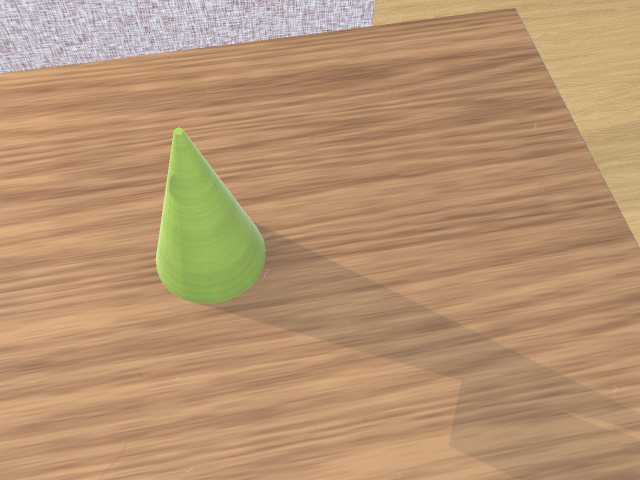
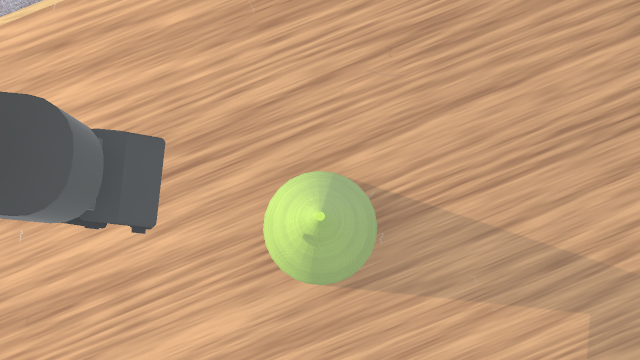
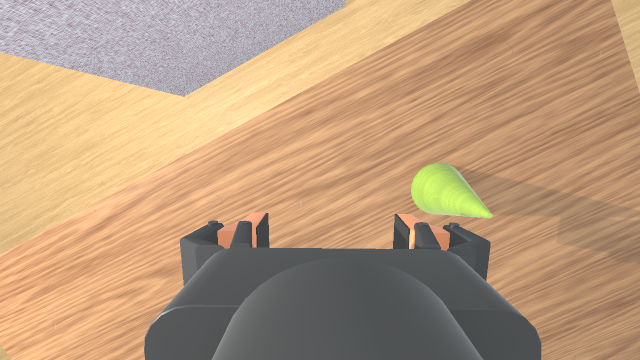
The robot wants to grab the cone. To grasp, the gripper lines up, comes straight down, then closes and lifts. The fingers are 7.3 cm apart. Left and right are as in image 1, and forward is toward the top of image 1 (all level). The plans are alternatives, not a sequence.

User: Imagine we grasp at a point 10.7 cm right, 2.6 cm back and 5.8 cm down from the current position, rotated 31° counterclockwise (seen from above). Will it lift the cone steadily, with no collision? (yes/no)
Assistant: yes

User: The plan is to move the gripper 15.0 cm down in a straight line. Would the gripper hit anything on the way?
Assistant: Yes.

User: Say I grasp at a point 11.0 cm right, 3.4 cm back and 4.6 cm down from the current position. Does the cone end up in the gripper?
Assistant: Yes.

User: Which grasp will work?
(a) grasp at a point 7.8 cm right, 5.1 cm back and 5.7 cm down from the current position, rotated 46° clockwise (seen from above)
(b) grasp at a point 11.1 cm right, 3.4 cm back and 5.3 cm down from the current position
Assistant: (b)

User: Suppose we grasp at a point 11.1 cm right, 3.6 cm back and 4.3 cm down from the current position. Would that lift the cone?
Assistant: Yes.

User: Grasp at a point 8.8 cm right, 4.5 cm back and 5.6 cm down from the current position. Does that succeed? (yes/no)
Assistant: no

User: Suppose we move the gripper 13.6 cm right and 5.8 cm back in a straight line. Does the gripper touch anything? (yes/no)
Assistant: no

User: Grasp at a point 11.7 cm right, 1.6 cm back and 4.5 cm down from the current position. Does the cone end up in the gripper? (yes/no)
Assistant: no

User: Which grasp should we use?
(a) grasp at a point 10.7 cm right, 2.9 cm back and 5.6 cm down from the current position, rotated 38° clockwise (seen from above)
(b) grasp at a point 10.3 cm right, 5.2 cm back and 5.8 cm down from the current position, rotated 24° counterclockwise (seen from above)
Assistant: (a)
